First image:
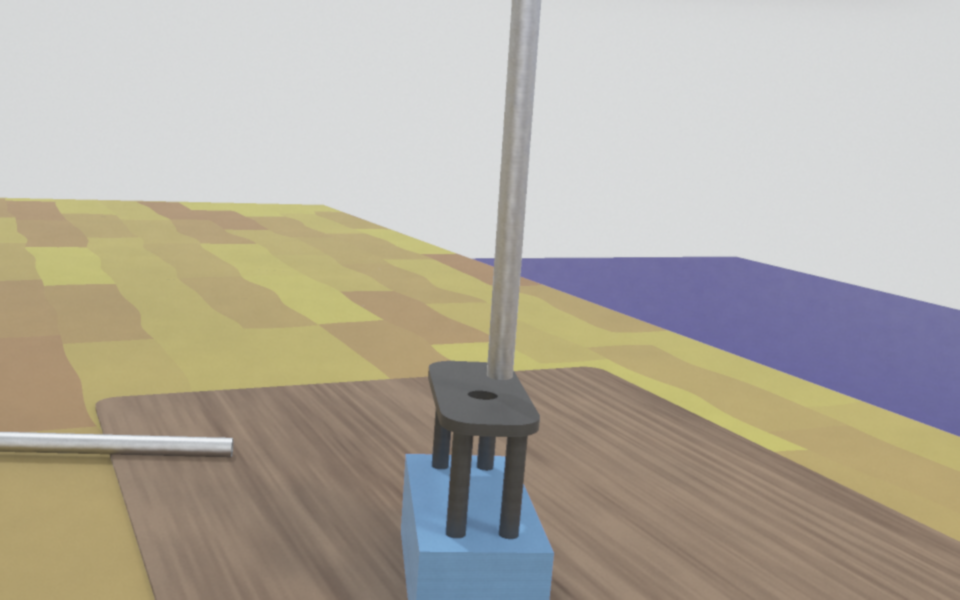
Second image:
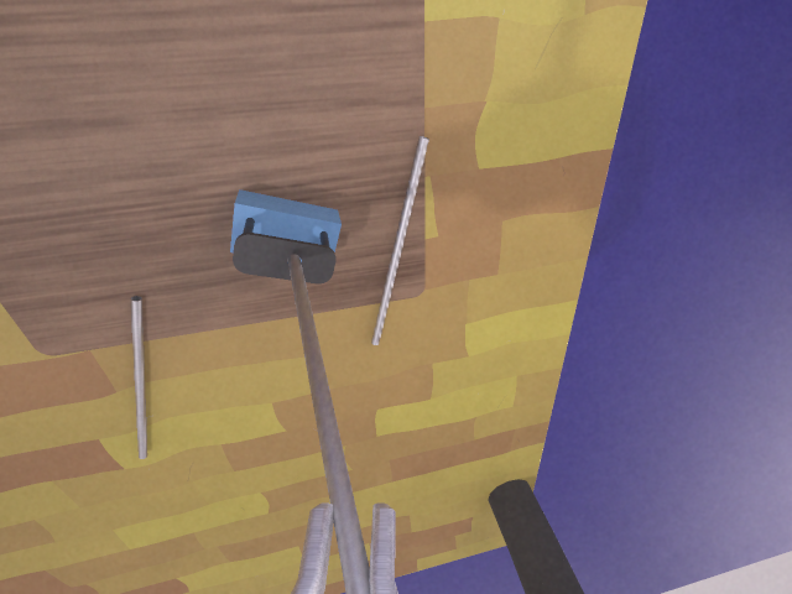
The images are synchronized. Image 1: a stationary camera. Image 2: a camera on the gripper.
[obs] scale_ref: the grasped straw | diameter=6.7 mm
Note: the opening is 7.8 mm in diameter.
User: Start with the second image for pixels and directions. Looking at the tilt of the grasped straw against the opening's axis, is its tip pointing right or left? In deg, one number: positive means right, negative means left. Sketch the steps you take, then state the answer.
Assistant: Tip at (294, 259)
50 mm back along its center line: (305, 315)
If it were straight, that would be at (294, 312)
The difference has a component of 10.5 px right
At about 2.31 px/mm, that's 10.5 / 2.31 = 4.5 mm
Its tail end leans asin(4.5 / 50) = 5° that way, so its tip points left
Answer: -5
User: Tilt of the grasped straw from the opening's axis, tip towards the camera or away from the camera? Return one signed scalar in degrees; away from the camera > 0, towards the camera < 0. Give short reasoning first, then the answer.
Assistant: If it were straight, the grasped straw would be seen about 28° from end-on
It's seen about 30° from end-on
Its tail end leans 30 - 28 = 2° away from the camera, so its tip points towards the camera
Answer: -2
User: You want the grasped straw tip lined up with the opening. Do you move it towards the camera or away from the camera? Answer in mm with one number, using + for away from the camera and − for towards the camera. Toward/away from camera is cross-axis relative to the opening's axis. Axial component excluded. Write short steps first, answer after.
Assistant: The second image: tip at (294, 259), opening at (294, 262)
The first image: tip at (499, 375), opening at (482, 395)
Let g be the gap along the axis, d the offset away from the second image's camera, and s the offset to the right in the second image
s ≈ -0.4 mm
In the second image it looks -1.4 mm out along the axis: 0.47 g + 0.88 d = -1.4
In the first image it looks 5.4 mm out along the axis: 0.96 g - 0.09 d - 0.28 s = 5.4
Solving: g = 5.1 mm, d = -4.3 mm
Answer: +4.3
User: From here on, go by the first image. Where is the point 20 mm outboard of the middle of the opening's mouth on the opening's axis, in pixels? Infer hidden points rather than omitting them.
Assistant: (488, 318)
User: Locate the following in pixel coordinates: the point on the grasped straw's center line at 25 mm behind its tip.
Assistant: (506, 280)
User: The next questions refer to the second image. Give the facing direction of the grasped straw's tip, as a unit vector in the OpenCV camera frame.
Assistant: [-0.30, -0.58, 0.76]
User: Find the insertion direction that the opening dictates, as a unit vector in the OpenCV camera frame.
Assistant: [-0.22, -0.55, 0.81]
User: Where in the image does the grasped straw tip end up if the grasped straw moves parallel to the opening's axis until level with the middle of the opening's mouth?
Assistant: (294, 255)
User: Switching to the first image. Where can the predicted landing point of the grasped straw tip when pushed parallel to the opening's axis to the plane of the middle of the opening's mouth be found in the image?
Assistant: (498, 394)
